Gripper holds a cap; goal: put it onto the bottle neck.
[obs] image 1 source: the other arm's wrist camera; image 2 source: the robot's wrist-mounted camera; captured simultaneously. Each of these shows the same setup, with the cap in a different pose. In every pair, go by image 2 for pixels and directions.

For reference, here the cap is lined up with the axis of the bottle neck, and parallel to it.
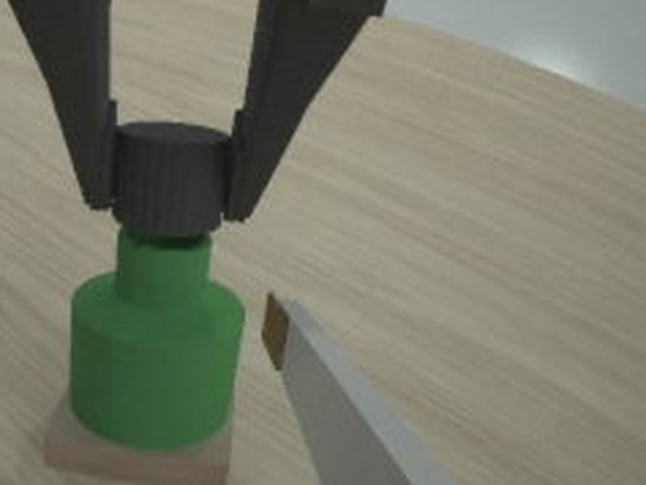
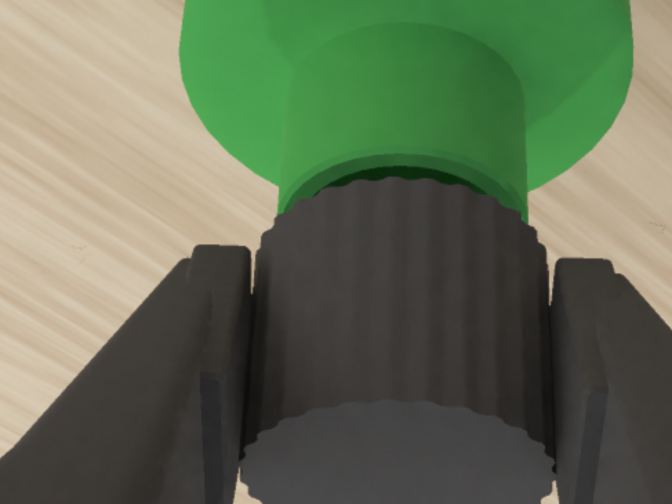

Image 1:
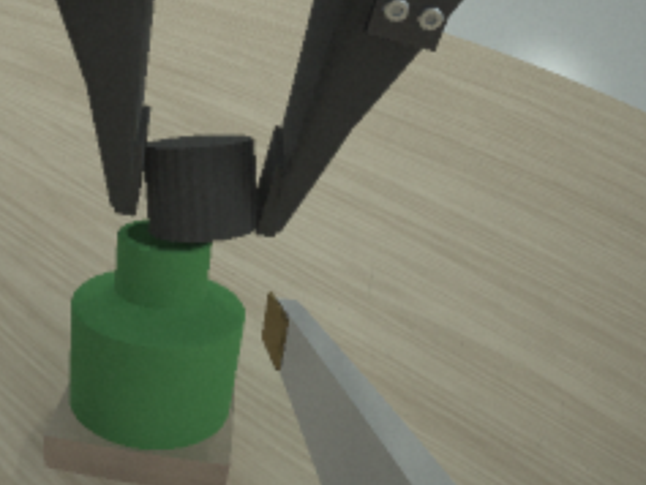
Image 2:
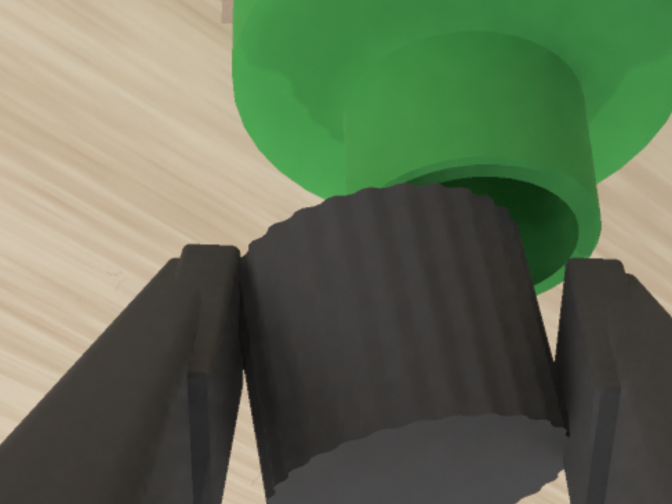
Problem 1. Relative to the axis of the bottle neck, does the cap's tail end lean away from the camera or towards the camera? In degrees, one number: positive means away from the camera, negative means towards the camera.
+6

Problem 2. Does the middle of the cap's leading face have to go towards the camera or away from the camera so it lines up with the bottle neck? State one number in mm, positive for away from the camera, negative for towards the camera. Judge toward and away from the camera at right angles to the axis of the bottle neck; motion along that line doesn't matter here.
+0.8
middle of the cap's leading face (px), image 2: (376, 267)
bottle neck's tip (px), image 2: (474, 242)
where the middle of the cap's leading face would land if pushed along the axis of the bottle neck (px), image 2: (375, 246)
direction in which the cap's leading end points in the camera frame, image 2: [-0.19, -0.90, 0.39]

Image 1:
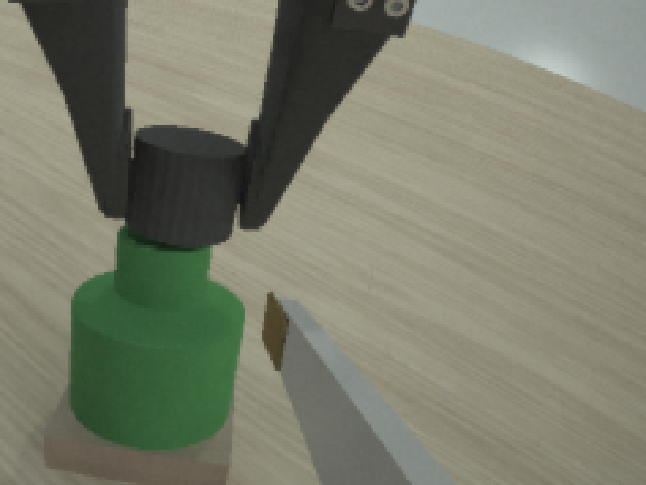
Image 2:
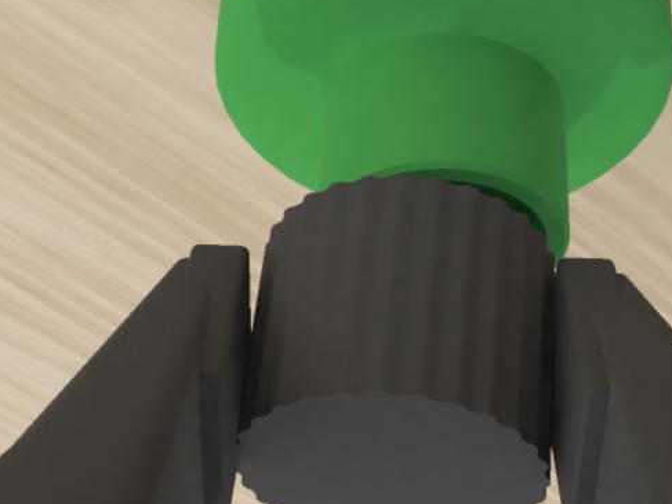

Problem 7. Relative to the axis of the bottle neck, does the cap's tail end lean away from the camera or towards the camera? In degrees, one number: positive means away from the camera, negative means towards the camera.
-3

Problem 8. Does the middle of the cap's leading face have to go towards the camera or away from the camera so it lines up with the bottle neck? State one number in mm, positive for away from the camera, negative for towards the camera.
-0.6
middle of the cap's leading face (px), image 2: (410, 271)
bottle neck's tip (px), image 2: (442, 244)
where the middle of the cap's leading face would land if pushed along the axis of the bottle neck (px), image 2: (410, 246)
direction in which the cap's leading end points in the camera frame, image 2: [0.08, -0.86, 0.50]

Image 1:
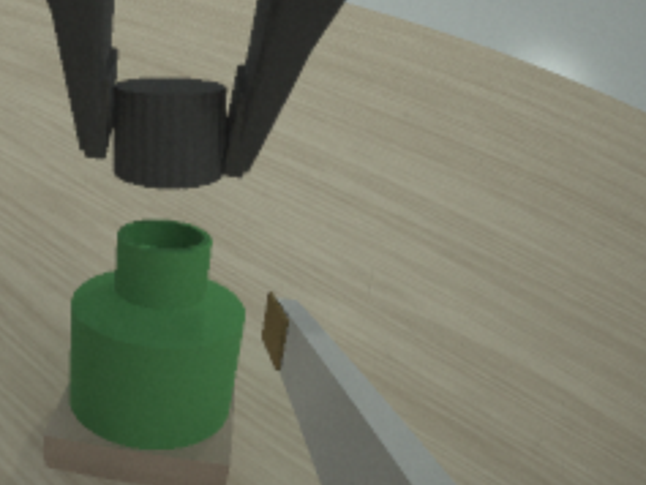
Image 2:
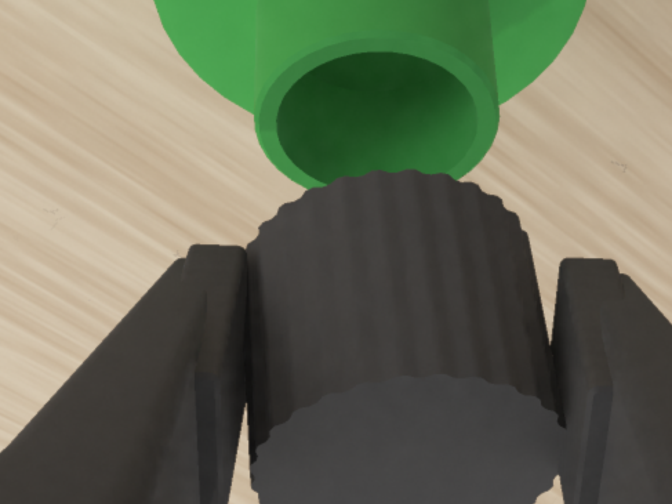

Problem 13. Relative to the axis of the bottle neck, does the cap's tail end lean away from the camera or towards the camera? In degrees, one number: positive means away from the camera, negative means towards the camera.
-3

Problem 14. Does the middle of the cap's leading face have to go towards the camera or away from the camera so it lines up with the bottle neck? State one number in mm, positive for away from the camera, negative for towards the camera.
-4.5
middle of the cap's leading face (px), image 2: (386, 272)
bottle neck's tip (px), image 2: (377, 126)
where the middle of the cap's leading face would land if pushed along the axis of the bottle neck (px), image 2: (381, 150)
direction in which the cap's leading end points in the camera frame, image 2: [-0.10, -0.83, 0.55]

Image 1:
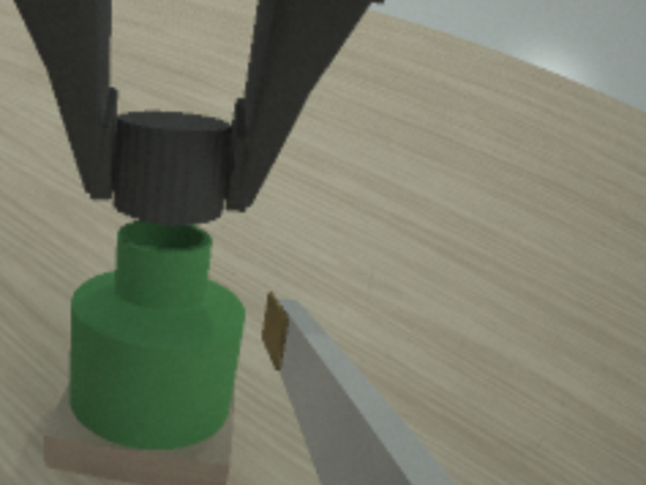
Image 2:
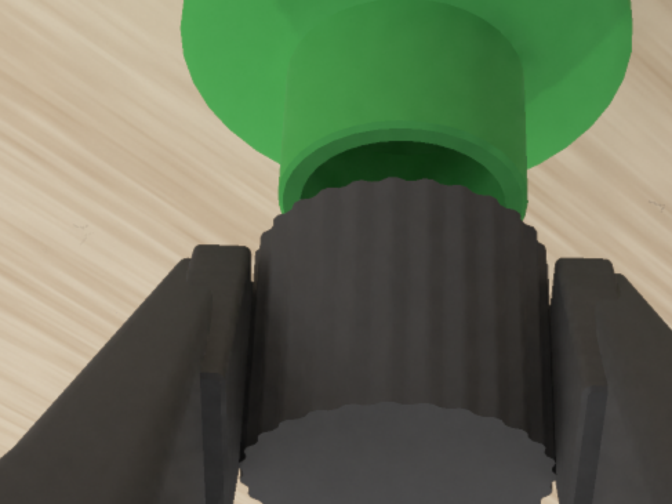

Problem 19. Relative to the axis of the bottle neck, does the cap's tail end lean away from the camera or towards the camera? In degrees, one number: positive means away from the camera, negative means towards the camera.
0

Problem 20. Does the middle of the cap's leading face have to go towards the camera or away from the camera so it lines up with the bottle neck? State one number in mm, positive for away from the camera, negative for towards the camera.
-0.3
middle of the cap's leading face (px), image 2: (401, 269)
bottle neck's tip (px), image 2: (402, 207)
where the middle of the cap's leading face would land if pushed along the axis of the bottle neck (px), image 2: (402, 209)
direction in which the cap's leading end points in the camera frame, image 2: [0.01, -0.88, 0.47]
